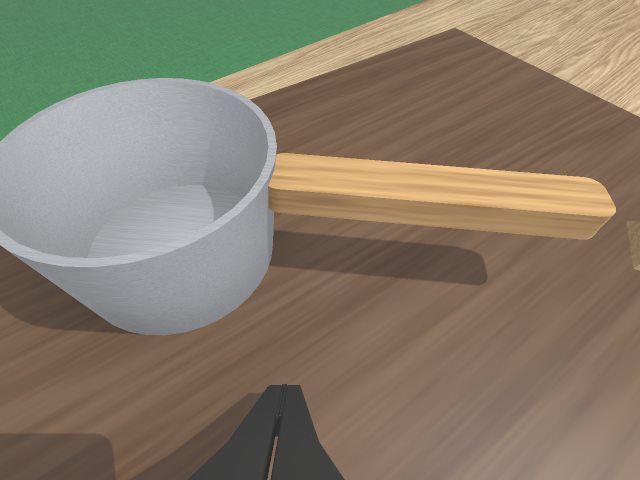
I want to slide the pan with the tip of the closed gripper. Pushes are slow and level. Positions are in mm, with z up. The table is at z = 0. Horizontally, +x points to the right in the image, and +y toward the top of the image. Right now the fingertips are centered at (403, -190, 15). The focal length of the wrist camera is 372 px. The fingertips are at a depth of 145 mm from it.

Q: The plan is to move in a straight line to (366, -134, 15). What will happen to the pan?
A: It slides along with almost no turn.

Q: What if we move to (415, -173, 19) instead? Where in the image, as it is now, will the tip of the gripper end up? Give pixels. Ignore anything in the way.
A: (317, 345)

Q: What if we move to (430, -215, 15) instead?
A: (359, 465)
